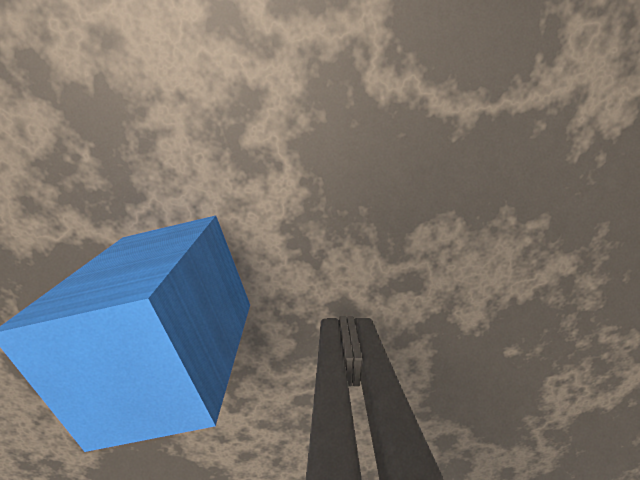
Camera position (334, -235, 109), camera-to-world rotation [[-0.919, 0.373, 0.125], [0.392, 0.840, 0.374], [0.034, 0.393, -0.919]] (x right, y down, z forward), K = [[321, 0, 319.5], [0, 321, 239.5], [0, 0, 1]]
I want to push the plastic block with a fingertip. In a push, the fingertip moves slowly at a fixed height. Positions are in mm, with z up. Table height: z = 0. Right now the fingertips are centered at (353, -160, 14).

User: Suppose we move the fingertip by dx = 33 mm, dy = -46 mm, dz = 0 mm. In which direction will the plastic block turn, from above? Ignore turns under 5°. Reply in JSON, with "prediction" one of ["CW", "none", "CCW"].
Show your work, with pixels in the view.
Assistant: The push goes from (345, 328) to (202, 259).
In the view, it goes mostly left.
The center of mass is at (160, 314). Projected to the push's height, it's at (176, 292).
The push's line passes above the center of mass.
Pushing left, above the center of mass, turns it counterclockwise.
Answer: {"prediction": "CCW"}
